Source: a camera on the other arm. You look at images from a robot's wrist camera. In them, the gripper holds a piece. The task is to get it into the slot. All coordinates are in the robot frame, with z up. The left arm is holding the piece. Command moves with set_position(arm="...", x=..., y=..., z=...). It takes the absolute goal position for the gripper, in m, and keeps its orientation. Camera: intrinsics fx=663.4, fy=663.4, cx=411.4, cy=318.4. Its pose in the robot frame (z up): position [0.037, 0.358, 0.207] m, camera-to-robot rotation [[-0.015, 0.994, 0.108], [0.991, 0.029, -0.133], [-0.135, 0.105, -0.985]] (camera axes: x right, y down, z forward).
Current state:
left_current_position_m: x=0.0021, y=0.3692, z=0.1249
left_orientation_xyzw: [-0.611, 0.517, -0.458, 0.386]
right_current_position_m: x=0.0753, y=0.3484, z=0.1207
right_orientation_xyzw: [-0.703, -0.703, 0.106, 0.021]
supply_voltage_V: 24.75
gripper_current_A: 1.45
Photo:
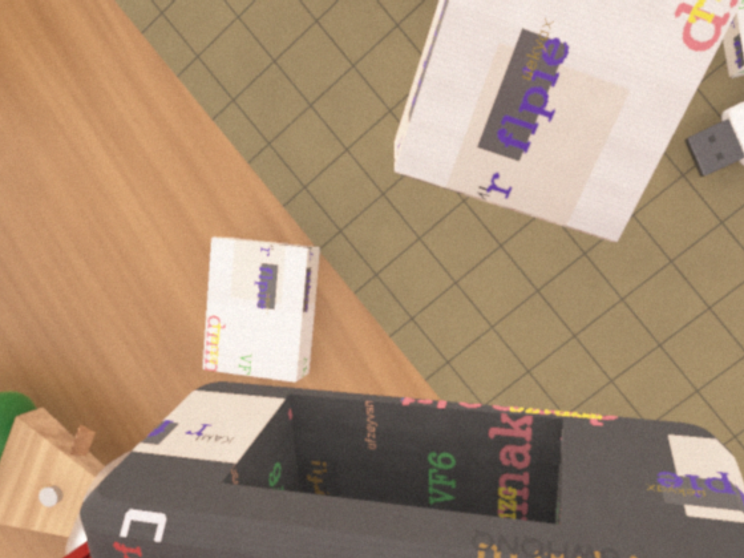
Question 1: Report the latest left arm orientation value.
[-0.611, 0.517, -0.458, 0.386]
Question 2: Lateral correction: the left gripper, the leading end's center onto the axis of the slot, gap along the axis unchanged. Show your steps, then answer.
Now at x=0.0021, y=0.3692, z=0.1249
Move by x=0.0079, y=-0.0102, z=0.0249
x: 0.0021 + 0.0079 = 0.0100
y: 0.3692 - 0.0102 = 0.3590
z: 0.1249 + 0.0249 = 0.1498
So: set_position(arm="left", x=0.0100, y=0.3590, z=0.1498)
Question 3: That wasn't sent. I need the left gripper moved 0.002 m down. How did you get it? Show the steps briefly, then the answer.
Now at x=0.0021, y=0.3692, z=0.1249
Move by x=0.0000, y=0.0000, z=-0.0020
x: 0.0021 + 0.0000 = 0.0021
y: 0.3692 + 0.0000 = 0.3692
z: 0.1249 - 0.0020 = 0.1229
So: set_position(arm="left", x=0.0021, y=0.3692, z=0.1229)
